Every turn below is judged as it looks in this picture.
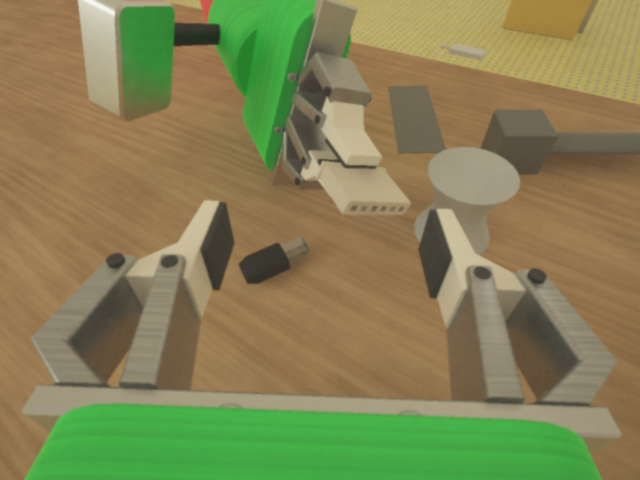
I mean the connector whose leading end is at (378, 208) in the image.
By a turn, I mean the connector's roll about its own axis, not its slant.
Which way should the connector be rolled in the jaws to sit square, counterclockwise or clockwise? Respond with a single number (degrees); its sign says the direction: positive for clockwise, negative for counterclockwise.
-4

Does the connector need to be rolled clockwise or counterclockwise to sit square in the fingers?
Counterclockwise
